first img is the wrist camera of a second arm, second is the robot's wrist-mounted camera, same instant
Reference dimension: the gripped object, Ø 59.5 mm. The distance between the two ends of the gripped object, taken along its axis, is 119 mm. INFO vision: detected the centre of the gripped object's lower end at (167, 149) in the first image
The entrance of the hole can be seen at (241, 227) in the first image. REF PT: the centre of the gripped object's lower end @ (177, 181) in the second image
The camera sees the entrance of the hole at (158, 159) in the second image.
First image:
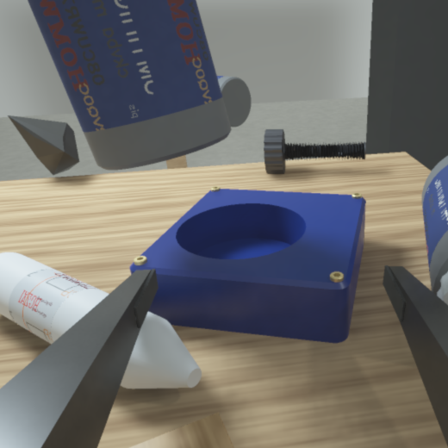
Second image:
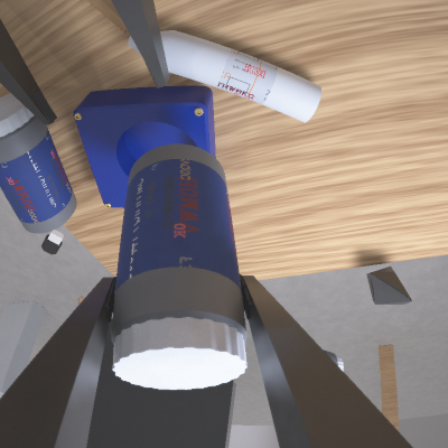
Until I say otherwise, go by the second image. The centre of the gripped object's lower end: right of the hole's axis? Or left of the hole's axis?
right

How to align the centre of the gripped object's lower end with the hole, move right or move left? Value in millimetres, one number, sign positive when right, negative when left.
-17.2
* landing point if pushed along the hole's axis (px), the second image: (189, 142)
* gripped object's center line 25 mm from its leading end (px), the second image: (177, 210)
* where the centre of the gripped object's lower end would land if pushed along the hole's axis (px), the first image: (183, 238)

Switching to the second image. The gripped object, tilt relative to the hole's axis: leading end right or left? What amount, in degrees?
left, 10.7 degrees

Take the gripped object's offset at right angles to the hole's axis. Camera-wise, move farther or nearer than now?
Farther

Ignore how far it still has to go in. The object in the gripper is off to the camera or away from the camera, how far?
To the camera, 24.0 mm.
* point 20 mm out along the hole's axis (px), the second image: (151, 175)
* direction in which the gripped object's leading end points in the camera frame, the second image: [-0.05, -0.82, 0.57]
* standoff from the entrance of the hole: 43.9 mm
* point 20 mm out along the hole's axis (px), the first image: (238, 190)
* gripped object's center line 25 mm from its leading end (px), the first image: (147, 91)

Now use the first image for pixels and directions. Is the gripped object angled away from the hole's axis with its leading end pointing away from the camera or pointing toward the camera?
toward
